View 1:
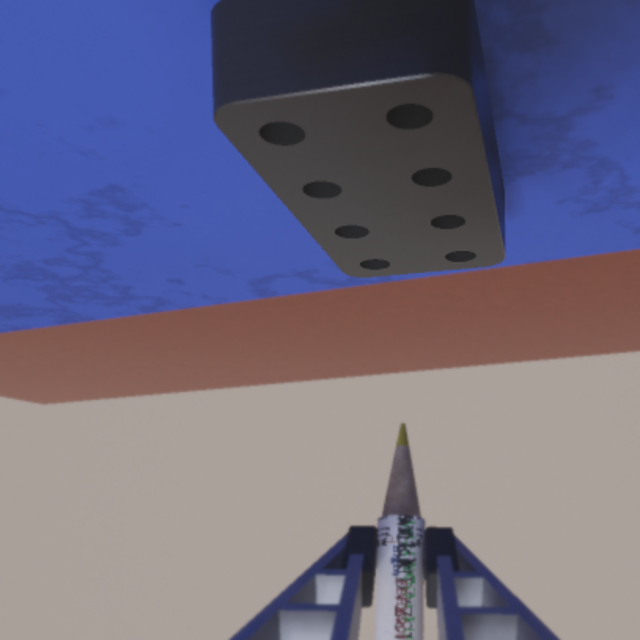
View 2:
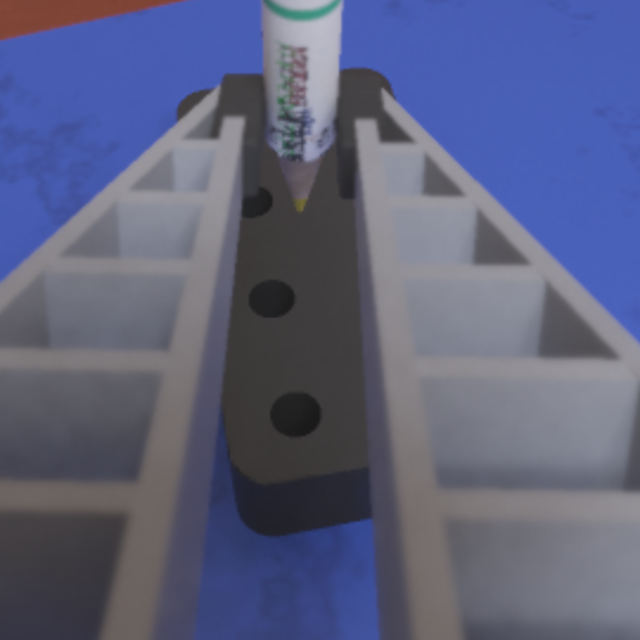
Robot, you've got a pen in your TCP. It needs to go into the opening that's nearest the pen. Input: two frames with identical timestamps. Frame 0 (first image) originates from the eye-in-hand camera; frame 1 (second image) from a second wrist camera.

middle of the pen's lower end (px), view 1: [403, 423]
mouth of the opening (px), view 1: [409, 117]
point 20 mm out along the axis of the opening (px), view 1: [411, 201]
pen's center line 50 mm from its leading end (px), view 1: [399, 637]
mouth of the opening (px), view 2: [295, 414]
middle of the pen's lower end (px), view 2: [299, 209]
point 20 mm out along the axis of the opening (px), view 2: [292, 362]
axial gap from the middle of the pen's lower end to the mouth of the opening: 73.4 mm
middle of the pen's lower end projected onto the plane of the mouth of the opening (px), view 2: [309, 432]
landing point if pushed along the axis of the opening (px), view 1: [396, 106]
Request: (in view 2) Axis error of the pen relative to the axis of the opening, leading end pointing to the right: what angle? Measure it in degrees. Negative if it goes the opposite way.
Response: -2
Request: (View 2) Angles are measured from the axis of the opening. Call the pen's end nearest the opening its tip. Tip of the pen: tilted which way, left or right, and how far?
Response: 2° to the left
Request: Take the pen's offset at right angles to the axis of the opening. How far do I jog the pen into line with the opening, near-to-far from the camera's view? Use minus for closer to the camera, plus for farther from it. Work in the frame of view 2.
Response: +4.8 mm
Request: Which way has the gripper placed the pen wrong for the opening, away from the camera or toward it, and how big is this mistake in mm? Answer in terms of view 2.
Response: Toward the camera, 4.8 mm.
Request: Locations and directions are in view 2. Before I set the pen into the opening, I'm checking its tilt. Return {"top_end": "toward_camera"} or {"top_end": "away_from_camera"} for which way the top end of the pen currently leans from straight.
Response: {"top_end": "toward_camera"}
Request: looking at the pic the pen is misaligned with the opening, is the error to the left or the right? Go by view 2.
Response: to the right
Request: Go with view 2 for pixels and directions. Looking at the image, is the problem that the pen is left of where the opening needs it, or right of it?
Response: It's right of it.
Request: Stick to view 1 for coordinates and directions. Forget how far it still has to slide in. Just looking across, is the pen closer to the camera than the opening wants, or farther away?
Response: closer
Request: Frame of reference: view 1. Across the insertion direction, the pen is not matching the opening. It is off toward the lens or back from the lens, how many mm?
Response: Toward the lens, 4.6 mm.
